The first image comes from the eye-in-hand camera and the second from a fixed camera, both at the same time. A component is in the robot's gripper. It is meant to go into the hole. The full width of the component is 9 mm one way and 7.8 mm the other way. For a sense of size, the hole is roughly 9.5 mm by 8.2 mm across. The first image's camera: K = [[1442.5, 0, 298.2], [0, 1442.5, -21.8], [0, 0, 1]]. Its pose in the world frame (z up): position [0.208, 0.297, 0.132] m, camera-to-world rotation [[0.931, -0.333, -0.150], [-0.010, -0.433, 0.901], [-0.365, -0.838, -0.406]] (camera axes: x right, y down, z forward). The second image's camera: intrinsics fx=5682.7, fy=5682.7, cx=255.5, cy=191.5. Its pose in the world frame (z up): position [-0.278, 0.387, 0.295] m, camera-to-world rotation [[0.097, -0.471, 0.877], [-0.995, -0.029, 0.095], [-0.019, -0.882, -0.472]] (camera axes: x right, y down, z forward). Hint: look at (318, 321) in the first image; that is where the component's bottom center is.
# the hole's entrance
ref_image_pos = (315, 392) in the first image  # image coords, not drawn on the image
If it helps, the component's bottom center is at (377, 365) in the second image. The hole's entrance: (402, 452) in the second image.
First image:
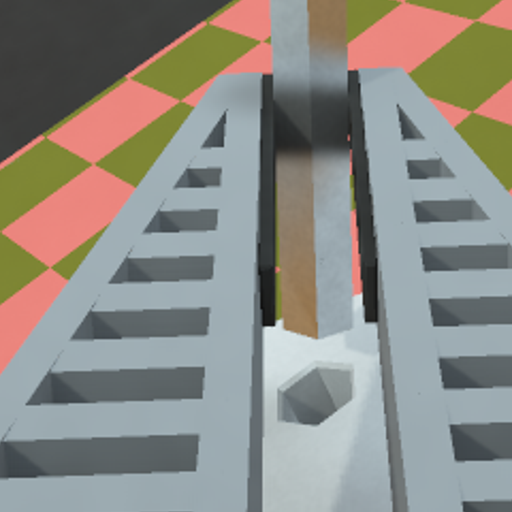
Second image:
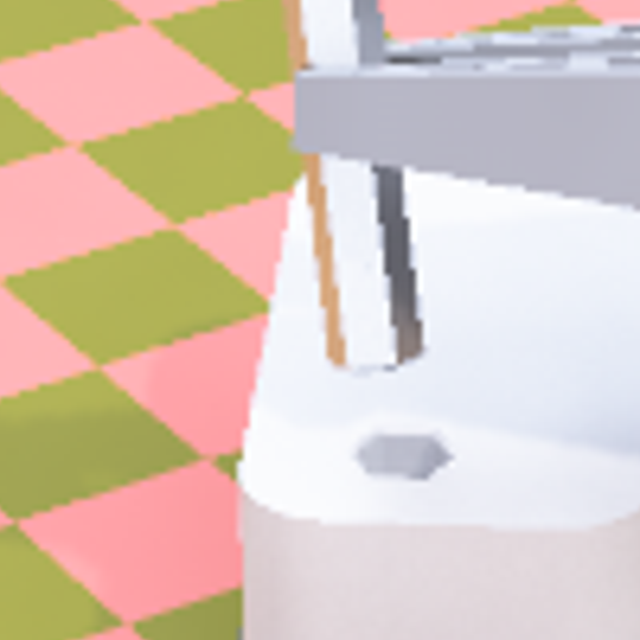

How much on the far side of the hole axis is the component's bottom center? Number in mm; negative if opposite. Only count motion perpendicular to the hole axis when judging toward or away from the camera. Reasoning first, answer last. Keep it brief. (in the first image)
The first image: bottom at (318, 321), hole at (315, 392)
The second image: bottom at (377, 365), hole at (402, 452)
Let g be the gap along the axis, d the offset away from the first image's camera, and s the offset to the right in the first image
s ≈ 3.7 mm
In the first image it looks 6.5 mm out along the axis: 0.78 g + 0.63 d - 0.01 s = 6.5
In the second image it looks -2.2 mm across the axis (right is positive): -0.98 d - 0.2 s = -2.2
Solving: g = 7.2 mm, d = 1.5 mm
So: 1.5
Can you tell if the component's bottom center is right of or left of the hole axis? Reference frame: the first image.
Right
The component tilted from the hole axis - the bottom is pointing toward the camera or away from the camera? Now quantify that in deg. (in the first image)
Toward, 3°
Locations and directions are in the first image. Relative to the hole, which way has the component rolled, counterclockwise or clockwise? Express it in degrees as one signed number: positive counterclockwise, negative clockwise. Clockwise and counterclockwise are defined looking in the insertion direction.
0
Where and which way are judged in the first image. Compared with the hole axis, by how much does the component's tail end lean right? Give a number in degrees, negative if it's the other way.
21
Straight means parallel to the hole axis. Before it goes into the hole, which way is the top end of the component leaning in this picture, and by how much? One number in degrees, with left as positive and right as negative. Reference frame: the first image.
-21°
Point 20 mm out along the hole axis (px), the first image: (247, 256)
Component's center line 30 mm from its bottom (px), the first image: (310, 69)
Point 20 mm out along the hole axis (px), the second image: (400, 261)
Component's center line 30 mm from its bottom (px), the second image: (336, 43)
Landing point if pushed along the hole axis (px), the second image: (378, 433)
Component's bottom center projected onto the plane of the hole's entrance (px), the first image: (341, 369)
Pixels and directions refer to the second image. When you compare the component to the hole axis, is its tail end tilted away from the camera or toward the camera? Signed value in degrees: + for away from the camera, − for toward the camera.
20
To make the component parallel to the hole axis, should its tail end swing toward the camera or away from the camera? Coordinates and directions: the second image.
Toward
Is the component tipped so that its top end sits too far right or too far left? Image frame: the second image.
left
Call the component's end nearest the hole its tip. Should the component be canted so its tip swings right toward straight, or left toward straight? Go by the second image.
Left
